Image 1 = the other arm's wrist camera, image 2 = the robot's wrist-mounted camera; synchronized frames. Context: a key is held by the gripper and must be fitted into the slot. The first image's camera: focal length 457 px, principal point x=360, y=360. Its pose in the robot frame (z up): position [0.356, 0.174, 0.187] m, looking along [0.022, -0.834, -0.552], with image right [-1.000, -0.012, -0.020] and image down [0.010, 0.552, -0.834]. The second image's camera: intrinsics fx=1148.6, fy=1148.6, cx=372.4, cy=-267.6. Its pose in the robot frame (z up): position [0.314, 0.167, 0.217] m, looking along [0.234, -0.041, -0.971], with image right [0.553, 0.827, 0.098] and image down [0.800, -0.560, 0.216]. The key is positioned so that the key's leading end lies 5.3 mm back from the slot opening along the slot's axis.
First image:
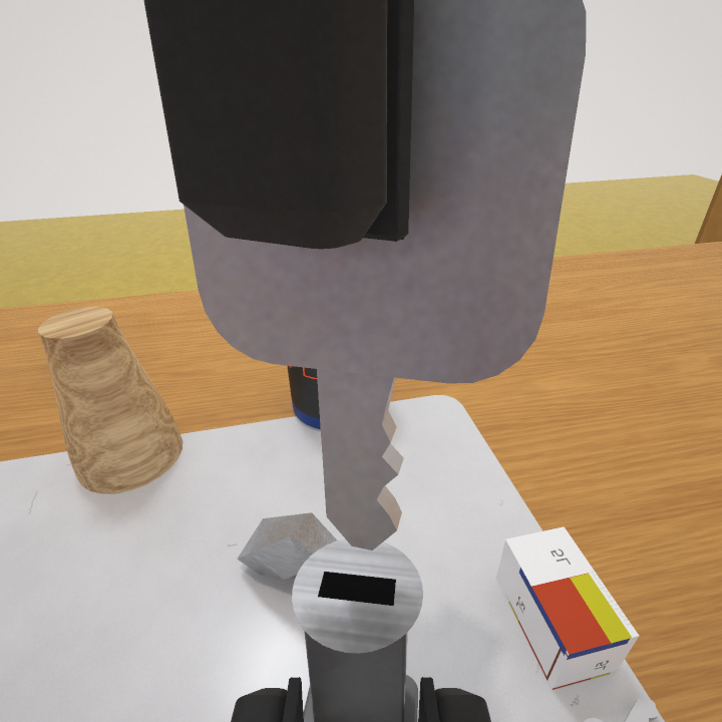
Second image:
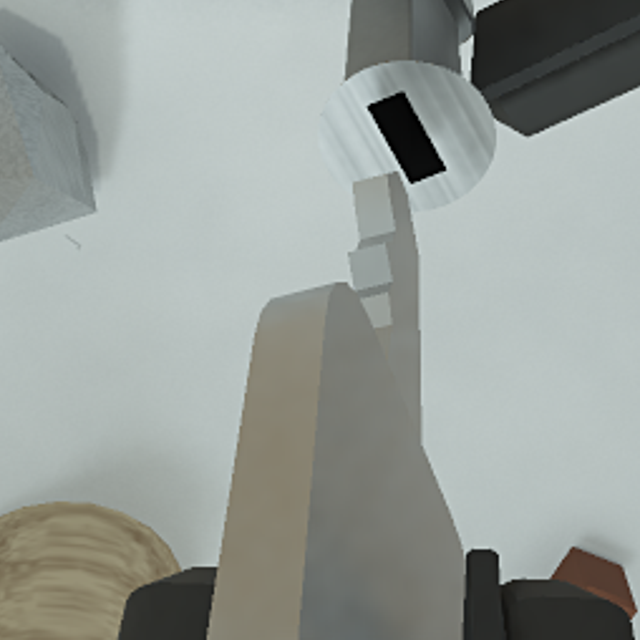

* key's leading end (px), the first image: x=365, y=539
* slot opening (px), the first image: x=357, y=588
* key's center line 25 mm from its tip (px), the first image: x=360, y=278
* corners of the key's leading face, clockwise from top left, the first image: x=358, y=528, x=378, y=532, x=372, y=550, x=351, y=546
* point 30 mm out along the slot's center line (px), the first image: x=348, y=286
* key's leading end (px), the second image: x=386, y=186
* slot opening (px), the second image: x=407, y=137
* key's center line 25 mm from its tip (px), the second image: x=378, y=556
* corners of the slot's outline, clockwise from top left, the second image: x=365, y=105, x=403, y=90, x=447, y=169, x=410, y=184
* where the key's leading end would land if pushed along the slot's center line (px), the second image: x=387, y=136
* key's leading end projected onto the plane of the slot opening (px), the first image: x=366, y=578
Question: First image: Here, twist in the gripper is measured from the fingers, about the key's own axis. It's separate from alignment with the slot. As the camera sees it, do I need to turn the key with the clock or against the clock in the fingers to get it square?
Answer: with
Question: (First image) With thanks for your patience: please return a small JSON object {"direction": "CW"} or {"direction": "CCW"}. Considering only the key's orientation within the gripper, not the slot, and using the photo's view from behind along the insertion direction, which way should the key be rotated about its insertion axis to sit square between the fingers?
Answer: {"direction": "CW"}
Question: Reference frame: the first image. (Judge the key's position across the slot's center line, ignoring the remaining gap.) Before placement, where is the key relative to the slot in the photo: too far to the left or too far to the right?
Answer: It's too far to the right.
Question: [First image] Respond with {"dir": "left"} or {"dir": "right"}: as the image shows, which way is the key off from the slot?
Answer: {"dir": "right"}
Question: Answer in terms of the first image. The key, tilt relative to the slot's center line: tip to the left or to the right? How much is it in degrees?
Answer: 0°
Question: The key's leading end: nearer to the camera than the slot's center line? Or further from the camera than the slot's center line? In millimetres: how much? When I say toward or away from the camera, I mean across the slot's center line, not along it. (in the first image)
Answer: further, 1.1 mm
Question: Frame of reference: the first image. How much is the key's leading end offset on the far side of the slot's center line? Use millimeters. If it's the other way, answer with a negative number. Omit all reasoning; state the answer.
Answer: +1.1
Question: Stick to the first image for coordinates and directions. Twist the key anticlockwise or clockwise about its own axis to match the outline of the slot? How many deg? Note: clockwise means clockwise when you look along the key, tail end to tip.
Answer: anticlockwise, 8°
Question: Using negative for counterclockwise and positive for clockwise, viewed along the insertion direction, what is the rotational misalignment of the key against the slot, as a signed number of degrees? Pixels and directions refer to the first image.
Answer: +8°
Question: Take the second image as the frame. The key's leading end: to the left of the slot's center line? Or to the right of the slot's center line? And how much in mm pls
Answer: left, 1.4 mm
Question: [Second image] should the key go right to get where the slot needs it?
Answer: yes
